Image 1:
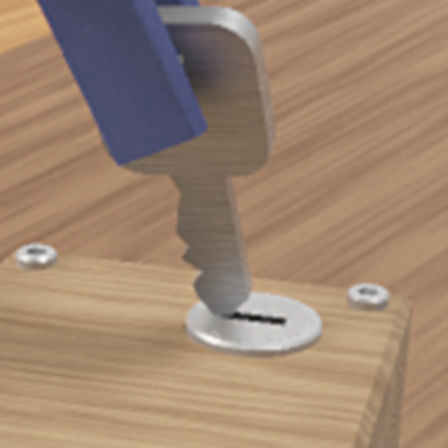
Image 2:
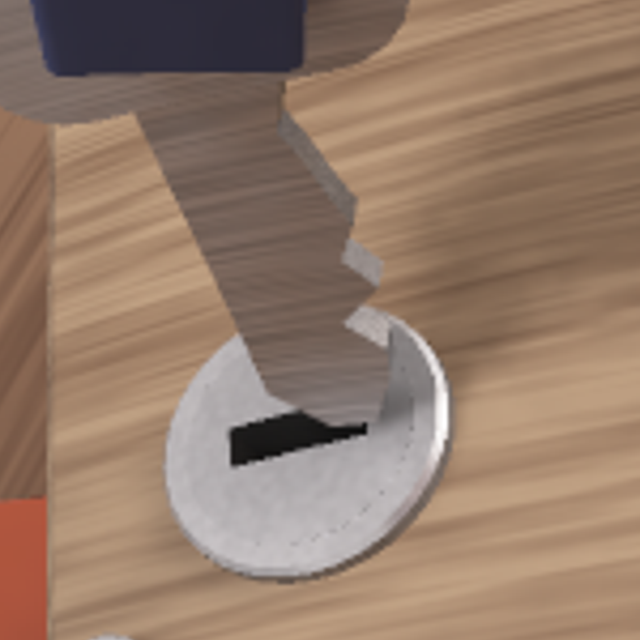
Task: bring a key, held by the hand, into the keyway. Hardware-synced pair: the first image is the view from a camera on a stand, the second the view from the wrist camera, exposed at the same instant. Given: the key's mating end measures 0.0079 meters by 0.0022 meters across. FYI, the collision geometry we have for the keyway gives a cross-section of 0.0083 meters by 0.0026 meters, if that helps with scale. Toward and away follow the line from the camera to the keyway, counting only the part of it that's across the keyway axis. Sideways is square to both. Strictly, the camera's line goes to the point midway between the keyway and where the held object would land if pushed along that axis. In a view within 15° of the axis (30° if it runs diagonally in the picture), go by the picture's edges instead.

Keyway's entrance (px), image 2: x=296, y=431
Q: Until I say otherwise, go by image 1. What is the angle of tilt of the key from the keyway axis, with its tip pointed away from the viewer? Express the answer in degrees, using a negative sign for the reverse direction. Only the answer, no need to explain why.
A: 18
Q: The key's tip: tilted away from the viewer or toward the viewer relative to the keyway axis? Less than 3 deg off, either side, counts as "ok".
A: Away
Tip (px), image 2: x=357, y=410
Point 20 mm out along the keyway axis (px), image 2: x=104, y=257
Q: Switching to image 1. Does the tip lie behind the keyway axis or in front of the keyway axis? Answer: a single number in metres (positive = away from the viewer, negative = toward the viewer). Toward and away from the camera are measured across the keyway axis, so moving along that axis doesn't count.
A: 0.0008
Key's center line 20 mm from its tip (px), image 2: x=232, y=114
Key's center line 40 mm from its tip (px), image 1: x=166, y=34
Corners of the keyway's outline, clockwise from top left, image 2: x=229, y=429, x=364, y=393, x=367, y=434, x=230, y=468
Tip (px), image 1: x=224, y=309
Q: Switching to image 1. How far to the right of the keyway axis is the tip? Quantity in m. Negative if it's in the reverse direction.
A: -0.0038
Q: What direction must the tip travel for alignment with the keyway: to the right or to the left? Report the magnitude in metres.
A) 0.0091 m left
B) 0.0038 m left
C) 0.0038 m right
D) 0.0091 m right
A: C
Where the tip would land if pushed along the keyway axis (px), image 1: x=224, y=314
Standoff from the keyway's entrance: 0.0007 m
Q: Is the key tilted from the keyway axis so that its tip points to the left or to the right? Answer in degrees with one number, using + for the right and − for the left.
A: 11
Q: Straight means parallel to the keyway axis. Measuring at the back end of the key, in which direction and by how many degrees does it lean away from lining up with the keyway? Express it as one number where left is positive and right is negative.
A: +11°
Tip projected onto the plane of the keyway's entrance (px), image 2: x=362, y=415
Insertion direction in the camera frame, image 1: [-0.03, 0.88, 0.46]
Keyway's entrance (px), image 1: x=254, y=318
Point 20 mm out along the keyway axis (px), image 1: x=262, y=166
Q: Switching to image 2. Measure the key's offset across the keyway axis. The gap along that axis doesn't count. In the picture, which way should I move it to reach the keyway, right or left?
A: left
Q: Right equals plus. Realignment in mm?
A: -3.2 mm
